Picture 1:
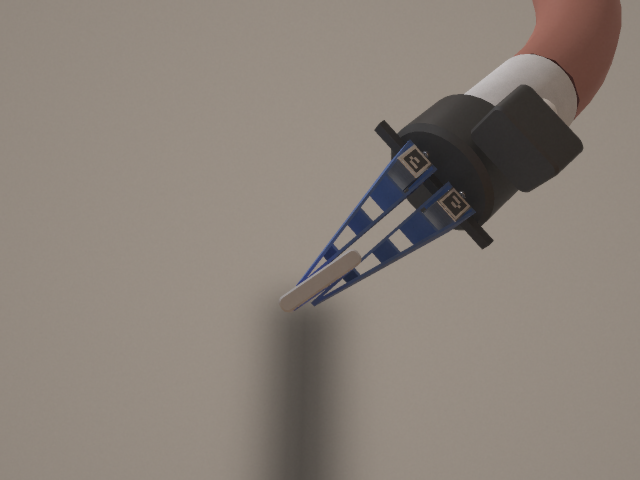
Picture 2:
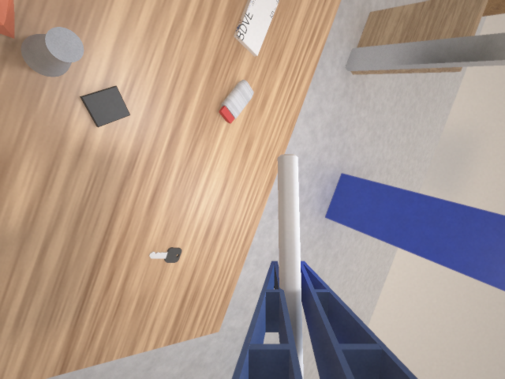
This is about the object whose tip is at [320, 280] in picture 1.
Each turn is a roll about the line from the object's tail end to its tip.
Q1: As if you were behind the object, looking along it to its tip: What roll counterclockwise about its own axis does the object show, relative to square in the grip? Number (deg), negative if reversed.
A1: 7
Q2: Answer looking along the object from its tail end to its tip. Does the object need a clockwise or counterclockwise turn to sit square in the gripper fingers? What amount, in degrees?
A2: clockwise, 7 degrees
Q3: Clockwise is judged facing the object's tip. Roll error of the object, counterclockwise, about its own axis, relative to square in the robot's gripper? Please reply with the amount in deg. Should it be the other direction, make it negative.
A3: -7
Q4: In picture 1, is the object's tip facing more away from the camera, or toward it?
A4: toward
